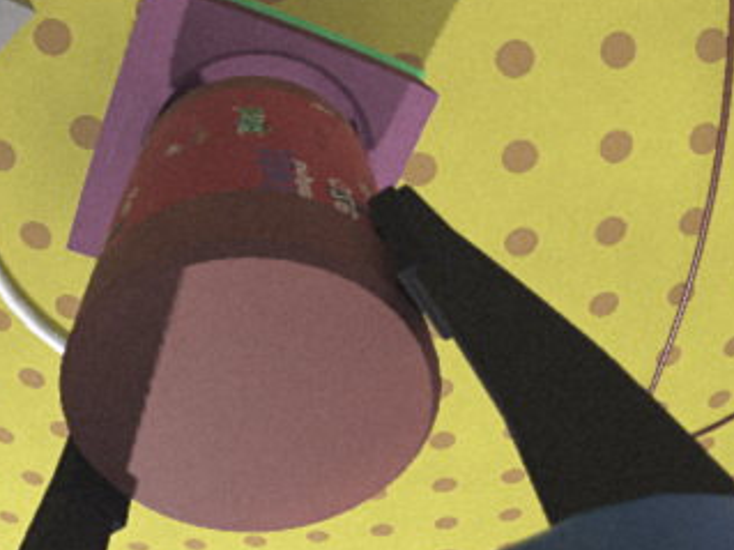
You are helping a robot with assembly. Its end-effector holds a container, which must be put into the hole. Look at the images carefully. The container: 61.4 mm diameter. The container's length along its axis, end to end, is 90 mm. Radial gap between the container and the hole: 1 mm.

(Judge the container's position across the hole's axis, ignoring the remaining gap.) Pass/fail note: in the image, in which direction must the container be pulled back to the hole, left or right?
Right
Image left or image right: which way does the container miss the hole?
Image left
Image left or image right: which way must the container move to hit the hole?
Image right
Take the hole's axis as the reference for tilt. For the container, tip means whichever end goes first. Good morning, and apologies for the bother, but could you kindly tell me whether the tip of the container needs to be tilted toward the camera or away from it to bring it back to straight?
Away
